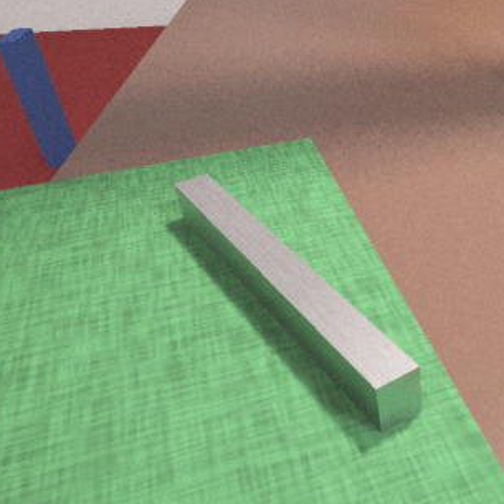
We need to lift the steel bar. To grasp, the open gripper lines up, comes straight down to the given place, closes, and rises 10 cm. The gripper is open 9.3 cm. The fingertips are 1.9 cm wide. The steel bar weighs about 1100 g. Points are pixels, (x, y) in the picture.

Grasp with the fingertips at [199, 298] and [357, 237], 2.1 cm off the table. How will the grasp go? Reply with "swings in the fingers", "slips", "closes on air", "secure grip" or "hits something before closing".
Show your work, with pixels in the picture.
Way in: clear.
The fingers overlap it by 0.6 cm from their tips.
Width at the pads: 2.2 cm
Once gripped, the pads press on it head-on.
Weight: about 1100 g
Center of mass: [277, 278], 0.2 cm horizontally from the middle of where it's gripped
The pads can hold that.
Answer: secure grip
